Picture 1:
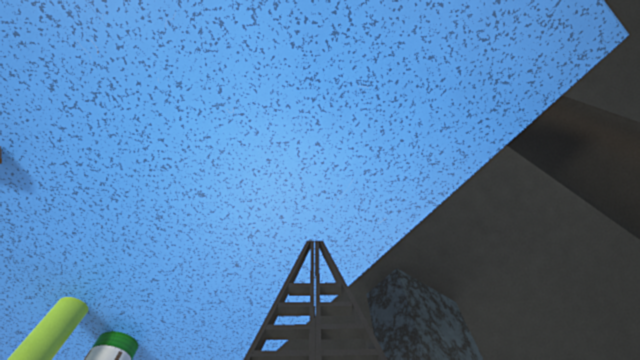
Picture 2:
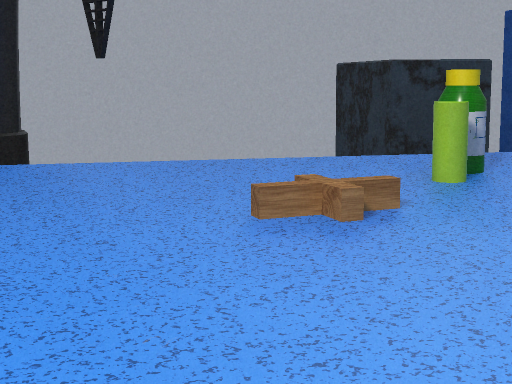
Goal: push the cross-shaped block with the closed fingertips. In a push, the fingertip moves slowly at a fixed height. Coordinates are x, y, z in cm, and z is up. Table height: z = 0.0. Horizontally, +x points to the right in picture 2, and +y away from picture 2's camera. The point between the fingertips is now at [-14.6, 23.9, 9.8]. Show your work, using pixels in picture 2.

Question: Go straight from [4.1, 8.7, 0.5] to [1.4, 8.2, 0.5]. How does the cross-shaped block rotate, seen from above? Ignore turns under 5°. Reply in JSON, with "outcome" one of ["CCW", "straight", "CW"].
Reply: Center of mass: [327, 196]
Path: [349, 196] to [307, 198]
Looking along the push, its line passes 2.2 cm right of the center of mass.
Pushing on the right turns it counterclockwise.
Answer: {"outcome": "CCW"}
